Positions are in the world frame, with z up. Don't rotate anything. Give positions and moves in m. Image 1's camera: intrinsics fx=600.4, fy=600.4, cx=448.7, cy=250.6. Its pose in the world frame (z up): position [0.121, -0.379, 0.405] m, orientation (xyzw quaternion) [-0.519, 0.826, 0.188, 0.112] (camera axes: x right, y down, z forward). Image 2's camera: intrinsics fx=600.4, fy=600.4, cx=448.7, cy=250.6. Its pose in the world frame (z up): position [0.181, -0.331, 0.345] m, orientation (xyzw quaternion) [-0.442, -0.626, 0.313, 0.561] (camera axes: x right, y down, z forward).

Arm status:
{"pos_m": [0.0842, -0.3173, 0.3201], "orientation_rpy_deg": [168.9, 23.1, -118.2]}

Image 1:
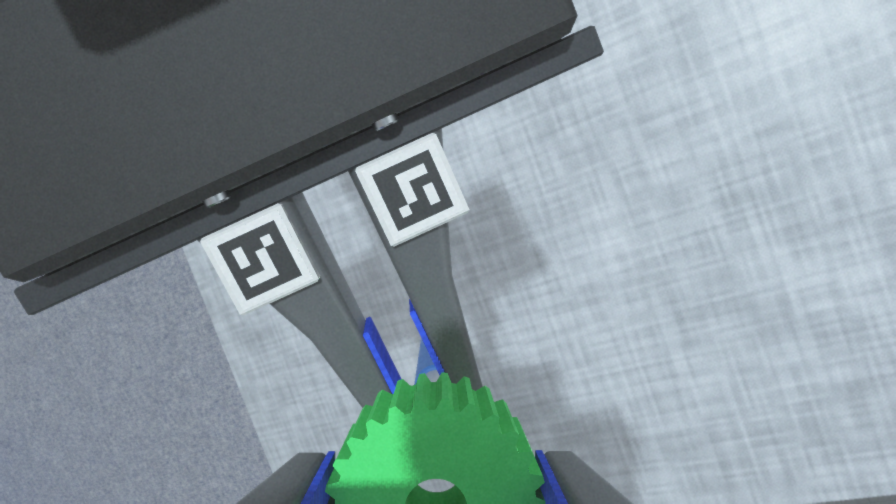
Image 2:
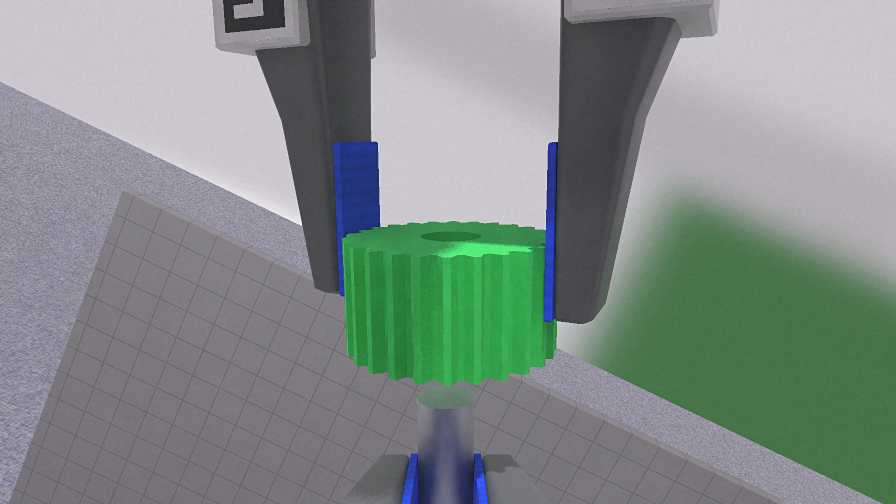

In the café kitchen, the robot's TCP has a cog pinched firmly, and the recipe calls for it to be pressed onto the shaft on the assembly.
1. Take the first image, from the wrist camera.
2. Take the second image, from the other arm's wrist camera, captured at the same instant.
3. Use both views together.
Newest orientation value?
[168.9, 23.1, -118.2]
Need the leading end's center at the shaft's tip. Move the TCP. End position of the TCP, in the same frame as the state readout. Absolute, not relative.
[0.0864, -0.3145, 0.3119]
